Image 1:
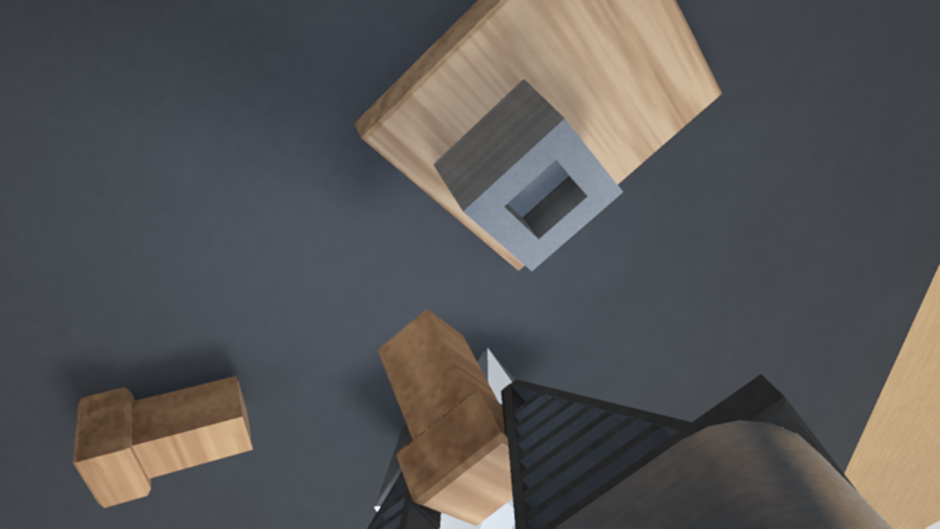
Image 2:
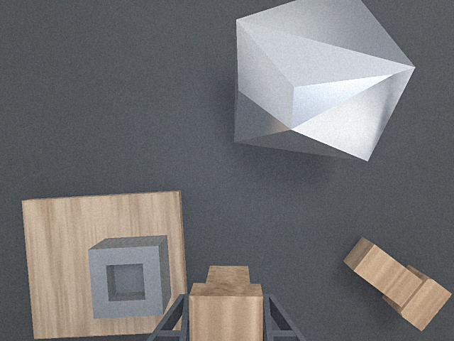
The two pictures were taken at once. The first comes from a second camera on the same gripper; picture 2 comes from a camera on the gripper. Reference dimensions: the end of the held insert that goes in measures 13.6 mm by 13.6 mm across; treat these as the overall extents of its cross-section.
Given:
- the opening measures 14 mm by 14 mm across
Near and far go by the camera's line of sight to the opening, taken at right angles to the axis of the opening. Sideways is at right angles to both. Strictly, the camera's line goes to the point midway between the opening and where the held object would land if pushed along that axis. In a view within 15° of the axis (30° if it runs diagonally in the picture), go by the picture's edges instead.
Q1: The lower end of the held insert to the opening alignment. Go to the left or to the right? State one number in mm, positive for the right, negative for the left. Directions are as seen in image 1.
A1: 38
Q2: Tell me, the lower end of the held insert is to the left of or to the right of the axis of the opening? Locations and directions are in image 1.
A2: Left
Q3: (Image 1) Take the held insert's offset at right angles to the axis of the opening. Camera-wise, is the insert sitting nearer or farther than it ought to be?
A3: farther
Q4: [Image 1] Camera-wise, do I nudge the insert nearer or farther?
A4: nearer
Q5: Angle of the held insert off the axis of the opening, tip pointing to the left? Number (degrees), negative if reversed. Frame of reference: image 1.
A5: 1
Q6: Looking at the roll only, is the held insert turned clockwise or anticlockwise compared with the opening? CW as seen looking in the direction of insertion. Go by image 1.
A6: Clockwise
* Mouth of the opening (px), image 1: (546, 201)
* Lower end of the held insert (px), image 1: (421, 342)
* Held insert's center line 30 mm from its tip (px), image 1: (475, 457)
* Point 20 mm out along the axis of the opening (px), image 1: (594, 259)
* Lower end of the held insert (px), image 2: (229, 284)
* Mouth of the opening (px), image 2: (125, 282)
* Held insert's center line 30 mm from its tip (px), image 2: (226, 323)
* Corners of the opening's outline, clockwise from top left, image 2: (105, 265), (142, 263), (145, 299), (108, 301)
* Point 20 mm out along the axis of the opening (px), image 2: (107, 304)
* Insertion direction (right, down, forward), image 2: [0.01, -0.06, 1.00]
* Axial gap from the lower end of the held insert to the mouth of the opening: 7 mm
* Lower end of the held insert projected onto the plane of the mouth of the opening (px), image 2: (229, 278)
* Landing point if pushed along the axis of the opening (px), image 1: (411, 320)
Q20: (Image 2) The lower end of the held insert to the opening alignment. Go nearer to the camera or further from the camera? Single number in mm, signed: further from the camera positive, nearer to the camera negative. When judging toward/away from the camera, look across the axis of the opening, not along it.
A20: 17
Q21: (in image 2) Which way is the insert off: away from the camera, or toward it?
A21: toward
